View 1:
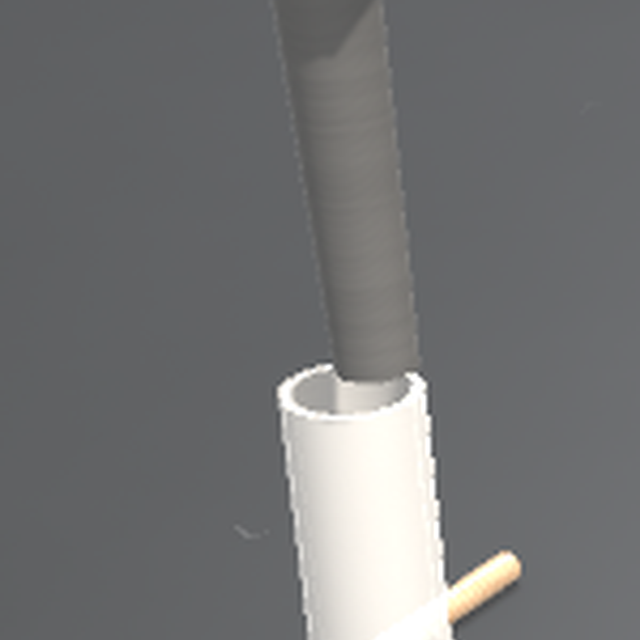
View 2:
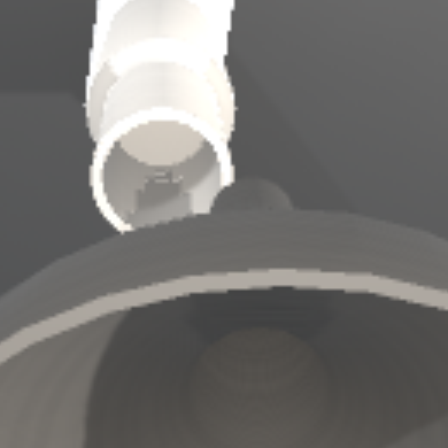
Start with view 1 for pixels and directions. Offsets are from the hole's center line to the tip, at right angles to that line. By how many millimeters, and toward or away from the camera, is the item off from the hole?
10 mm toward the camera.
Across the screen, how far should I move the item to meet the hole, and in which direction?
3 mm to the left
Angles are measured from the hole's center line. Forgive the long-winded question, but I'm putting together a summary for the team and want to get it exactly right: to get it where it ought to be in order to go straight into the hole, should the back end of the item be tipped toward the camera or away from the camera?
Toward
